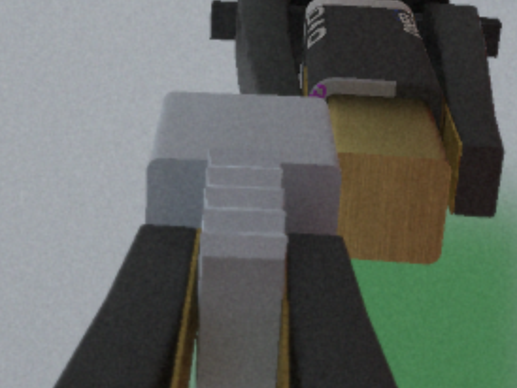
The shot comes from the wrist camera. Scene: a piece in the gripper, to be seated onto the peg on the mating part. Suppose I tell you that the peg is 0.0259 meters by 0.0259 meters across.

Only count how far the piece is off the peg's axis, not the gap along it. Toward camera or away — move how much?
13.8 mm away from the camera.

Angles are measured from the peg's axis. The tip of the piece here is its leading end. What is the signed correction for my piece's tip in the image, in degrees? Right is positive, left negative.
3°

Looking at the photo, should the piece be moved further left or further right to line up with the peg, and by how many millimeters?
Further right, 29.6 mm

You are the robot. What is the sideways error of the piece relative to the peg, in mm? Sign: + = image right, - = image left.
-29.6 mm
